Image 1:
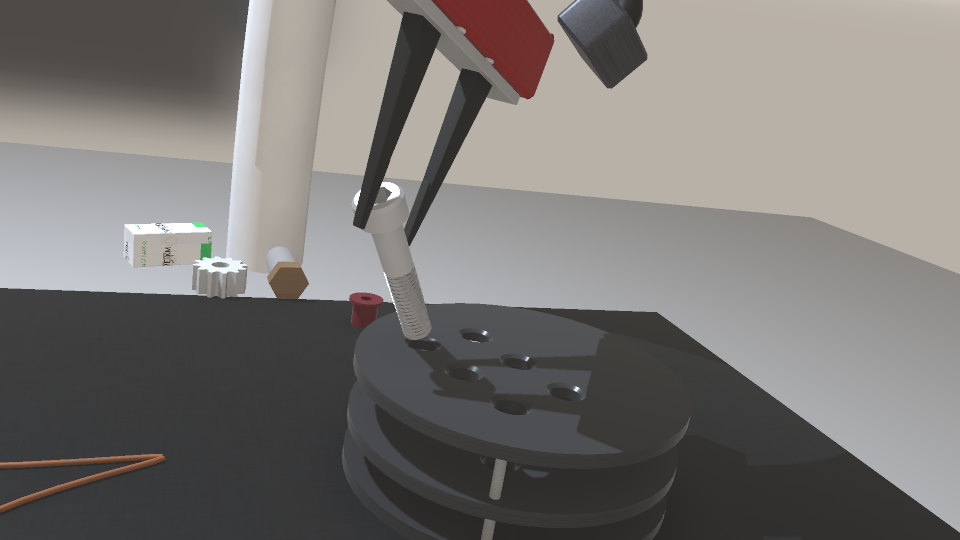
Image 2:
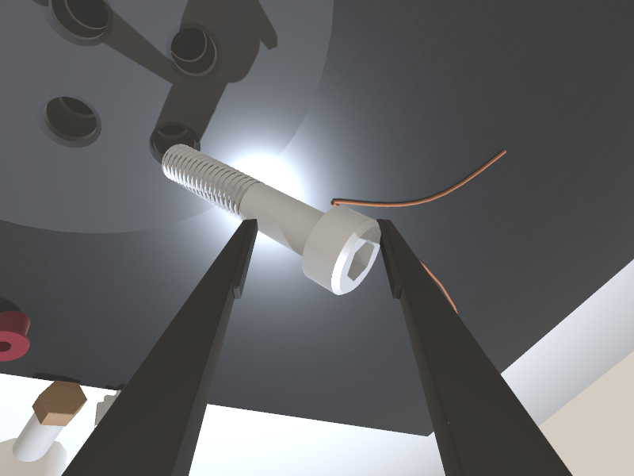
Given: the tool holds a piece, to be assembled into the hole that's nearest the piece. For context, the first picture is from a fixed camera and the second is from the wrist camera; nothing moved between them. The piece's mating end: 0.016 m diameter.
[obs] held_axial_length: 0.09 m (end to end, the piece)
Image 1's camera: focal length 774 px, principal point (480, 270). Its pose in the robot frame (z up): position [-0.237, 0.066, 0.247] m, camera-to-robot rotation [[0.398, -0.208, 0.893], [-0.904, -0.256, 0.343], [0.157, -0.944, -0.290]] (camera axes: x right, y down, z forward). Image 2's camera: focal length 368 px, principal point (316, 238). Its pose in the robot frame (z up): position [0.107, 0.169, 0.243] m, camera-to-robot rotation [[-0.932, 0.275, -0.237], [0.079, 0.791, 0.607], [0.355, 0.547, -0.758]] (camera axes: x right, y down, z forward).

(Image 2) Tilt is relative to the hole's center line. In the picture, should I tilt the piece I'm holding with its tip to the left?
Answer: No

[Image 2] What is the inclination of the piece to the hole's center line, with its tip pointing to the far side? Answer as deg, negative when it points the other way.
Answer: -2

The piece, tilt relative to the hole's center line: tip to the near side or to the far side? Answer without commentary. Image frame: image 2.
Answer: Near side

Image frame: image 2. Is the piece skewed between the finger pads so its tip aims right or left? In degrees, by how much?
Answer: 51° left

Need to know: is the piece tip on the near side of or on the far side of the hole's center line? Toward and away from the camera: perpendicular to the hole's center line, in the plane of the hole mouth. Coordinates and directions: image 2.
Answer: Far side
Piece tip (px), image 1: (417, 330)
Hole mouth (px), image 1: (422, 343)
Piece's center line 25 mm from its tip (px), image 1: (407, 296)
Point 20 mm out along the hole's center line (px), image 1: (427, 308)
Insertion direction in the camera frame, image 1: [-0.16, 0.94, 0.29]
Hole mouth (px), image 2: (175, 146)
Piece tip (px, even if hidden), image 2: (178, 162)
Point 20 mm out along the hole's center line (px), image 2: (178, 165)
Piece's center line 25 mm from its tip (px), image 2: (217, 183)
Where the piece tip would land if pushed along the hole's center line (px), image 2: (177, 156)
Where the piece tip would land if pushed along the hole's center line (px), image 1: (416, 340)
